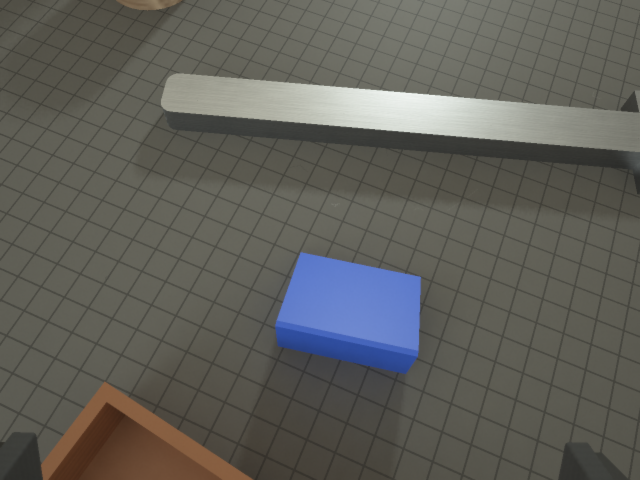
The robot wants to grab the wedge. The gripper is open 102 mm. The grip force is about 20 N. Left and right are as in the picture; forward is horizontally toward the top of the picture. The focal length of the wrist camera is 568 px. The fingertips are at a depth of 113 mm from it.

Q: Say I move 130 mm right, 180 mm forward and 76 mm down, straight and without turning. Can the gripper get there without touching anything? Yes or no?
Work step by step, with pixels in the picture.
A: Path of the gripper's tip: (302, 470) to (586, 69)
Height above the table: 82 mm to 6 mm
After 199 mm, a finger hits the wrench at (443, 112).
Answer: No

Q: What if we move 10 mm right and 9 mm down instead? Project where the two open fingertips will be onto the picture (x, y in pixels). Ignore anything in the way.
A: (105, 470) and (584, 478)

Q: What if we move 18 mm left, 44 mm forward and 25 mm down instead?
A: (47, 298) and (425, 307)

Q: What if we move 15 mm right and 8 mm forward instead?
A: (123, 424) and (620, 433)
